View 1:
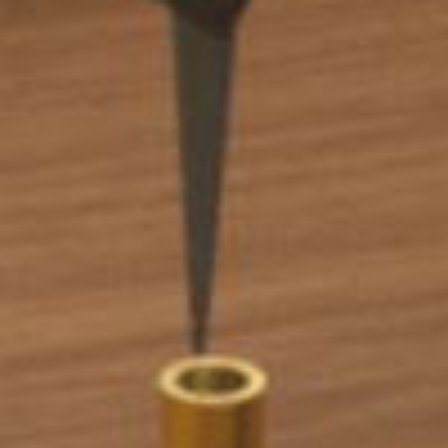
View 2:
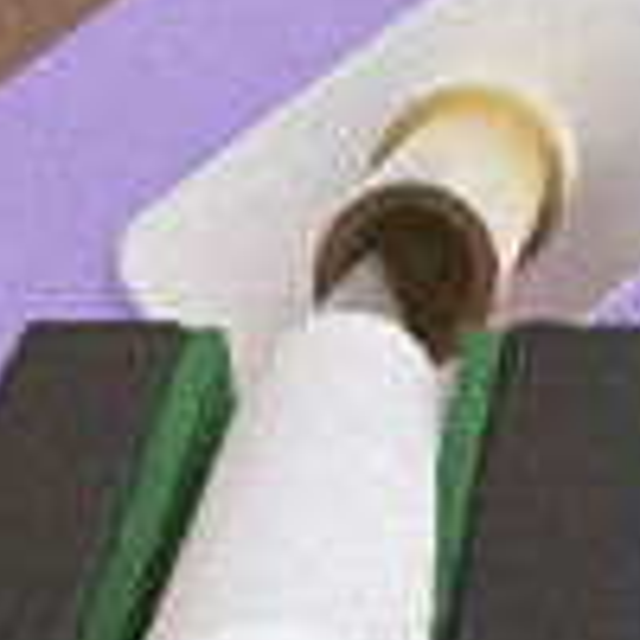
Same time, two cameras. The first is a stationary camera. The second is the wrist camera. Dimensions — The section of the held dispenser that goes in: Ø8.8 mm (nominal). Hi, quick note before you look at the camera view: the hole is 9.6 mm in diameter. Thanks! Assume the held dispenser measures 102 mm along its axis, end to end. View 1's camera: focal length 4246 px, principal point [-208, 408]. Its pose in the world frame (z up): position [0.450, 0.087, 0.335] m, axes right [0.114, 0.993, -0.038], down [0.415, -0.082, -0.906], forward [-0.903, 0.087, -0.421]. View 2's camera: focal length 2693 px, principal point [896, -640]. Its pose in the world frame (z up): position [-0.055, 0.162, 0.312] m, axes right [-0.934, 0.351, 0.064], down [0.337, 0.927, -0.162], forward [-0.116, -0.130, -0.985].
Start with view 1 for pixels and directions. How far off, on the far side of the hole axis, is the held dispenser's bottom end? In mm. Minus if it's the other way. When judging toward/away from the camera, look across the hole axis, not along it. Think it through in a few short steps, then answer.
Tip at [198, 353], hole at [212, 380]
Gap along the axis ≈ 4.5 mm
Pushed straight in, it lands at [198, 385]
Its miss has a component of 5.4 px towards the camera
Scale that way ≈ 3.36 px/mm
Offset = 5.4 / 3.36 = 1.6 mm
Answer: -1.6
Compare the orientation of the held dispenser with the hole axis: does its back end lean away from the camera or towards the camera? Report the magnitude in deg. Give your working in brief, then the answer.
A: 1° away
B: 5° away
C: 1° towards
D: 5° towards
If it were straight, the held dispenser would be seen about 66° from end-on
It's seen about 71° from end-on
Its back end leans 71 - 66 = 5° away from the camera, so its tip points towards the camera
Answer: B
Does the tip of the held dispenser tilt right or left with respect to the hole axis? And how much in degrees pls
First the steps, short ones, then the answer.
Tip at [198, 353]
30 mm back along its center line: [202, 119]
If it were straight, that would be at [199, 126]
The difference has a component of 3.5 px right
At about 8.29 px/mm, that's 3.5 / 8.29 = 0.4 mm
Its back end leans asin(0.4 / 30) = 1° that way, so its tip points left
Answer: 1° left
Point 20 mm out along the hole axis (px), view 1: [212, 232]
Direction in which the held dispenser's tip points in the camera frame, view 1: [0.02, 0.94, 0.34]
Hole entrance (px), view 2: [406, 277]
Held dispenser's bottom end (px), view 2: [371, 267]
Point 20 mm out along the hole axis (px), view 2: [369, 332]
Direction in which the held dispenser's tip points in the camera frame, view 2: [-0.15, 0.16, 0.97]
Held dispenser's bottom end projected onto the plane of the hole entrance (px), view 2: [380, 256]
